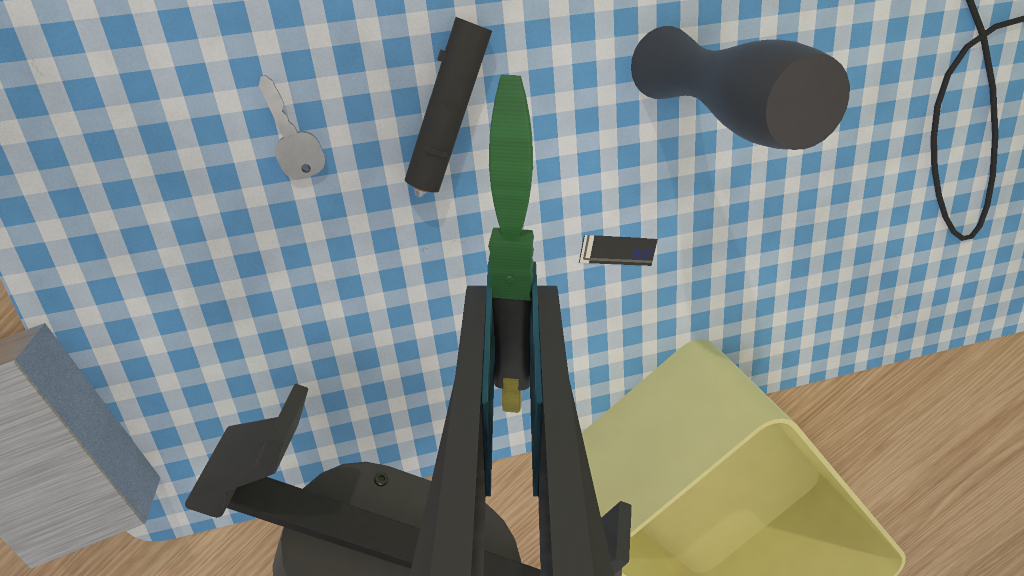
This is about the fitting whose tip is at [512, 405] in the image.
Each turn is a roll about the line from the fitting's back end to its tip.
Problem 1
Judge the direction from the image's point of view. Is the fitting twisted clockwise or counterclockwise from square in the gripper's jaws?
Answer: clockwise
